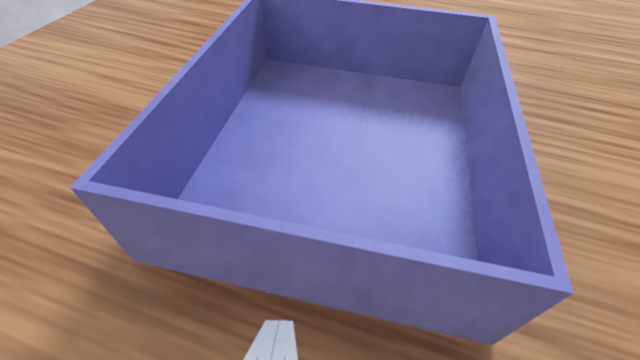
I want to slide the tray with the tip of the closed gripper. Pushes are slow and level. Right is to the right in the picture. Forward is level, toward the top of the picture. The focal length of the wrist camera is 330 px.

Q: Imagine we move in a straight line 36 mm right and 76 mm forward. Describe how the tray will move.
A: It slides, and turns counterclockwise by about 10° (seen from above).

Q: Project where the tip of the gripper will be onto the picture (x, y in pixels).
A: [372, 151]
